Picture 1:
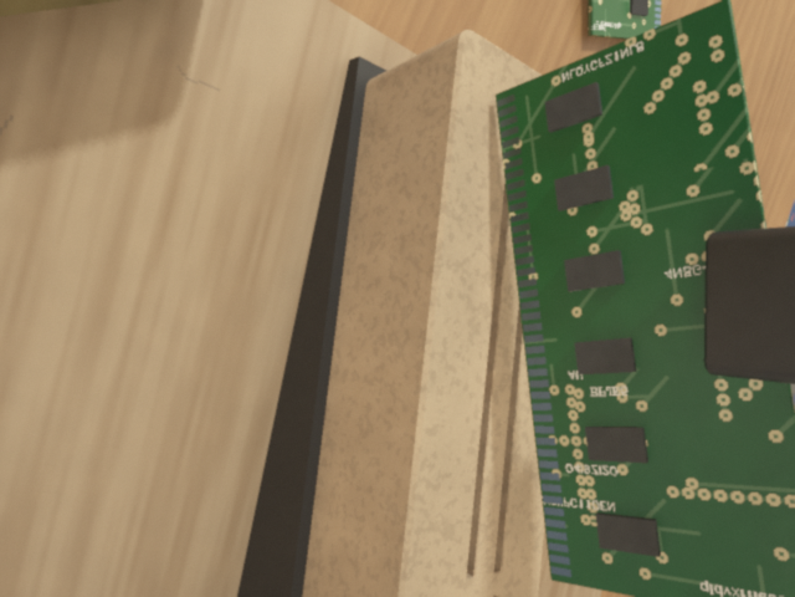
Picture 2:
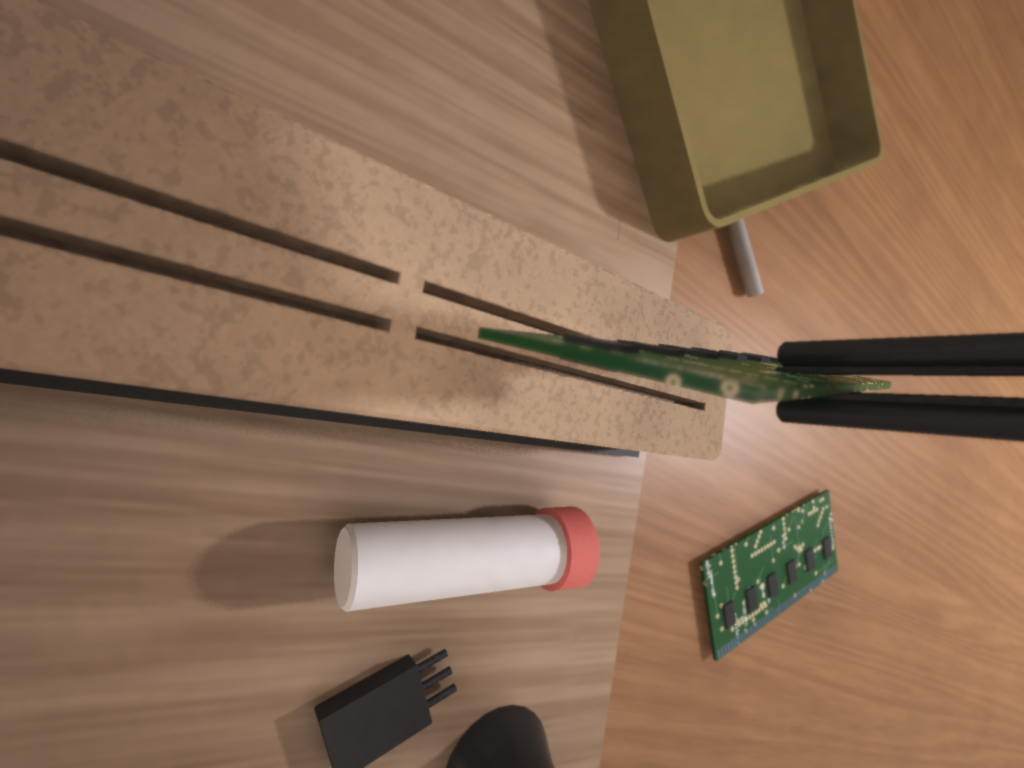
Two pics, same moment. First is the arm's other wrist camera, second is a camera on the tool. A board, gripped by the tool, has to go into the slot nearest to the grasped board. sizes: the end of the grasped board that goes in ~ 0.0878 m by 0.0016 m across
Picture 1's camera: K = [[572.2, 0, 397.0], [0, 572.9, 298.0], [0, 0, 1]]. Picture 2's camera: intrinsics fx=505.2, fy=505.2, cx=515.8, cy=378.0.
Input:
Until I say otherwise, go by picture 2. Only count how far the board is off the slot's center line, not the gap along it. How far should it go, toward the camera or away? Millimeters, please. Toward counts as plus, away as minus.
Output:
+2 mm
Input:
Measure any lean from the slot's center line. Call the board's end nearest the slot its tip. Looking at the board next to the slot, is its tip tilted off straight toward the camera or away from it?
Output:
Its tip is tilted off toward the camera.
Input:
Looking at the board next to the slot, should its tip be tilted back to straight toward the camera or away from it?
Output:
Its tip should be tilted back away from the camera.
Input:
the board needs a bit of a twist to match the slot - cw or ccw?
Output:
cw
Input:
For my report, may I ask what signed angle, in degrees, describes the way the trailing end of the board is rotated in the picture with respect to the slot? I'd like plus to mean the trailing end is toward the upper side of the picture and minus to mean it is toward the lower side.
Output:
-11.6°
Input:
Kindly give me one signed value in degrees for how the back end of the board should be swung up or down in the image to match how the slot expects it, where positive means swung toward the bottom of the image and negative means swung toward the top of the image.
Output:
-11.6°
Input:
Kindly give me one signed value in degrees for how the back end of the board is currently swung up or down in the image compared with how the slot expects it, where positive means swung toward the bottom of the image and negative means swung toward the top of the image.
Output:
+11.6°
